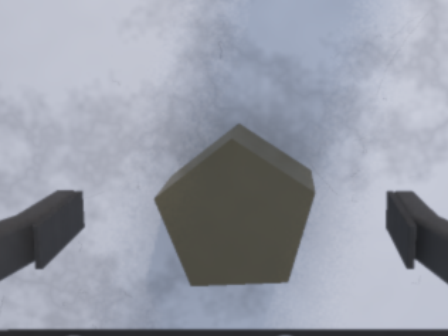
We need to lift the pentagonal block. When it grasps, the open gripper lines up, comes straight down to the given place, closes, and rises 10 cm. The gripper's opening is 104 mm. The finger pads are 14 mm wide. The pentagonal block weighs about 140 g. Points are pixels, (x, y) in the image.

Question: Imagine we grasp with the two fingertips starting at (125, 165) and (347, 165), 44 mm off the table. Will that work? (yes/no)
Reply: no
